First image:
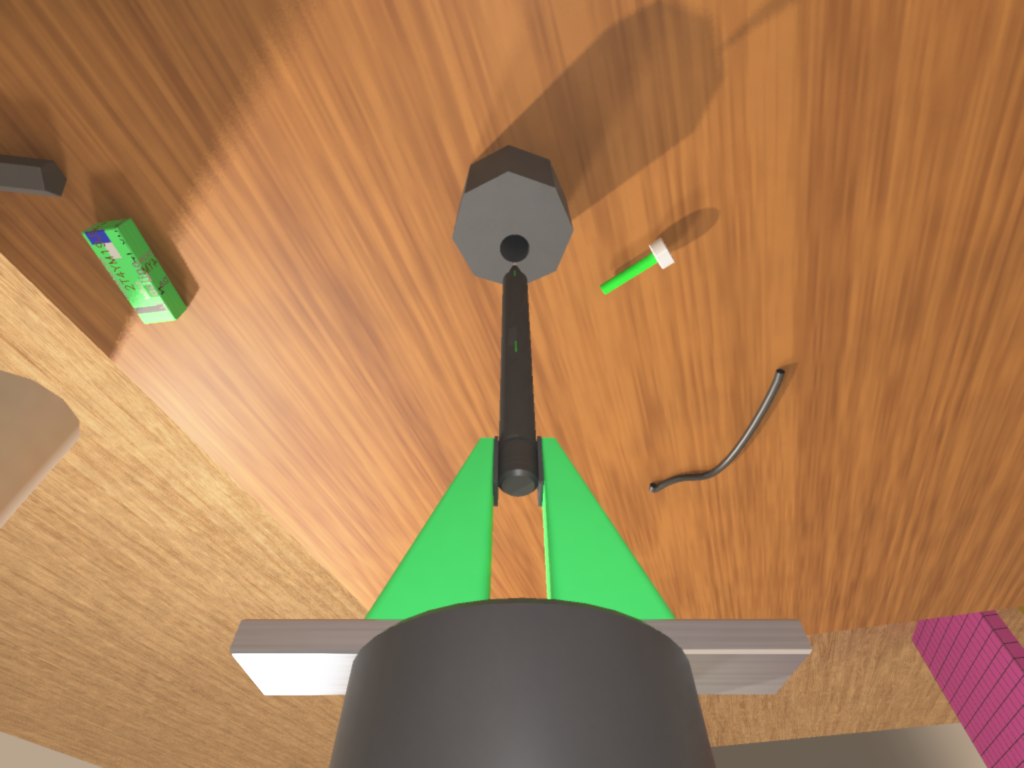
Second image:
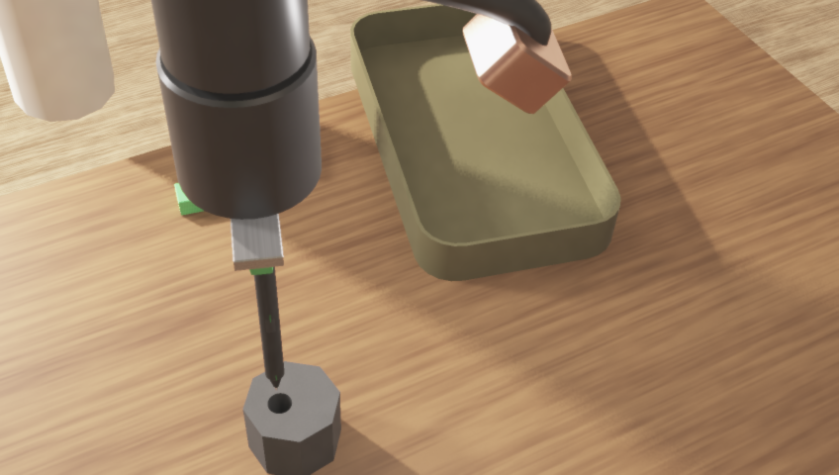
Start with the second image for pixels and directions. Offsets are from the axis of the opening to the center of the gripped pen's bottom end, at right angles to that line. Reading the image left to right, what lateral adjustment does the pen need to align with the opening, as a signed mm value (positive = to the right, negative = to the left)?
+1 mm
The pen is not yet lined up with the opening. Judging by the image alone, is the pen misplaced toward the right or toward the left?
Toward the left
